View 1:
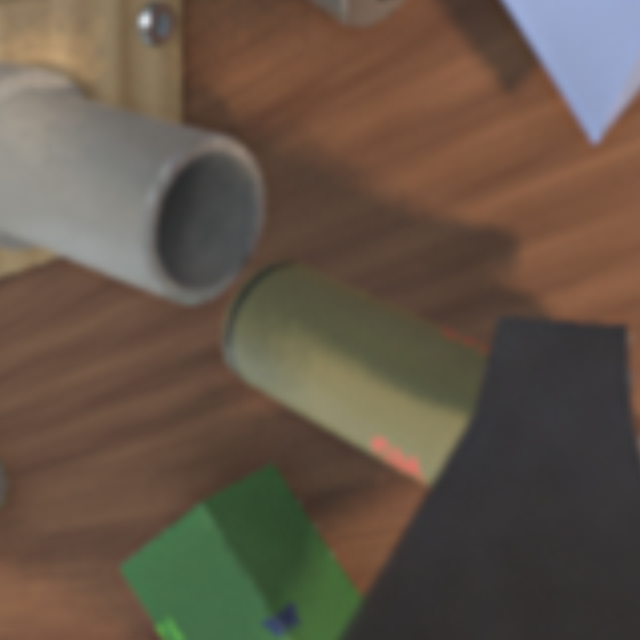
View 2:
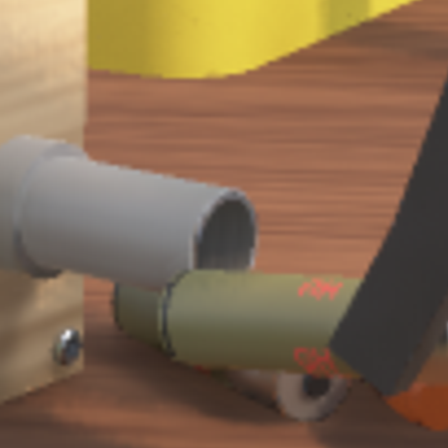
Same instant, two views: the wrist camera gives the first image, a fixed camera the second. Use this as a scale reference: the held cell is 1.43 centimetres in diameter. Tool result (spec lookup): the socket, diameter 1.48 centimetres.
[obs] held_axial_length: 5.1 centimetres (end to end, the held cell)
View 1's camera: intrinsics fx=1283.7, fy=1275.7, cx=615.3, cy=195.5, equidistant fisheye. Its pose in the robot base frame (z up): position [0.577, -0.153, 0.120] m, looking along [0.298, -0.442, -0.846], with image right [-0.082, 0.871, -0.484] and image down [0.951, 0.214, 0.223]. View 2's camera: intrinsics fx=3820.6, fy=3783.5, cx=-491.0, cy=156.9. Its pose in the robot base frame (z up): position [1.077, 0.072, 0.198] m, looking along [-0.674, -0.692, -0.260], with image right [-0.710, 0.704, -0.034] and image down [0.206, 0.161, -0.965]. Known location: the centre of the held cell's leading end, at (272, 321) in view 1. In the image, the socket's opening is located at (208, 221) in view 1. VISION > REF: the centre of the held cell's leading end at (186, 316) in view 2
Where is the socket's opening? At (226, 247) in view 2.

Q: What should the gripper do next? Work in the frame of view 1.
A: Tilt the held cell's back end 4.8° toward the top of the picture and 6.8° to the far side, pivoting on its leading end. Shift the held cell 7.7 mm toward the top of the picture and 12.7 mm to the near side. Then guide it straight in.
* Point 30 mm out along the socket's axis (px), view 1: (442, 297)
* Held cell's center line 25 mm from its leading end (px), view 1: (434, 404)
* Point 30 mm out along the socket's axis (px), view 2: (400, 284)
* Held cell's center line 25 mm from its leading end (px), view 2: (328, 326)
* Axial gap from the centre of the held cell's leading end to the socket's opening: 2.1 mm
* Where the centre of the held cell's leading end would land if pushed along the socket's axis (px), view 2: (174, 314)
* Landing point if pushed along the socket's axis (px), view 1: (258, 316)
